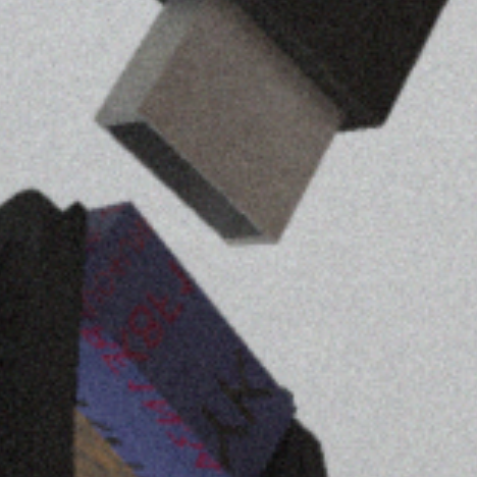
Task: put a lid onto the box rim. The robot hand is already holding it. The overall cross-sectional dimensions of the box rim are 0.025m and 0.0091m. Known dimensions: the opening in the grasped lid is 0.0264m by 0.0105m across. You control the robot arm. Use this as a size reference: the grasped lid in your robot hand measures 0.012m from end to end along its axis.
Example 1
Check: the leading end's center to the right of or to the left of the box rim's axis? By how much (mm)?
right, 5.7 mm
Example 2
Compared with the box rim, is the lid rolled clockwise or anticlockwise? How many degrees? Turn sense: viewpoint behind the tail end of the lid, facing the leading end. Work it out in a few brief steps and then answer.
Across its leading end, its midline runs from (86, 208) to (251, 409)
Matched to the box rim, that would run from (85, 208) to (252, 409)
So it's rolled about 1° clockwise
Answer: clockwise, 1°
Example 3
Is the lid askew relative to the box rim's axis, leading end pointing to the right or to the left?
right
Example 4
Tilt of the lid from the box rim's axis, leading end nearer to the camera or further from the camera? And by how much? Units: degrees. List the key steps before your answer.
Leading end at (171, 312)
10 mm back along its center line: (124, 383)
If it were straight, that would be at (126, 393)
The difference has a component of 5.2 px nearer to the camera
At about 2.84 px/mm, that's 5.2 / 2.84 = 1.8 mm
Its tail end leans asin(1.8 / 10) = 10° that way, so its leading end points further from the camera
Answer: further, 10°
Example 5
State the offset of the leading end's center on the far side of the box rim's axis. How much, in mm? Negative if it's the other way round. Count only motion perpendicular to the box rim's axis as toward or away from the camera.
-11.7
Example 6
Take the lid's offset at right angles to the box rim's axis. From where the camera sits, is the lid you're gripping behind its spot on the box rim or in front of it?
In front
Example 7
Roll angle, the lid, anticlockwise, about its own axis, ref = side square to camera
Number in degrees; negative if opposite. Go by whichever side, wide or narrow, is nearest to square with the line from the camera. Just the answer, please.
-30
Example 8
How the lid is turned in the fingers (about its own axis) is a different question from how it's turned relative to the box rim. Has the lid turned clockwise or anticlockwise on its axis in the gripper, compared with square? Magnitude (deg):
clockwise, 1°
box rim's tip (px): (185, 182)
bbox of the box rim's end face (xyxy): [92, 111, 277, 246]
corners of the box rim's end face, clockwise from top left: (92, 119), (137, 111), (277, 243), (229, 246)
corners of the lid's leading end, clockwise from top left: (44, 217), (131, 198), (299, 406), (206, 411)
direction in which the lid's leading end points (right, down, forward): [0.49, -0.65, 0.58]
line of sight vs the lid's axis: 59°
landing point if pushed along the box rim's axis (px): (251, 168)
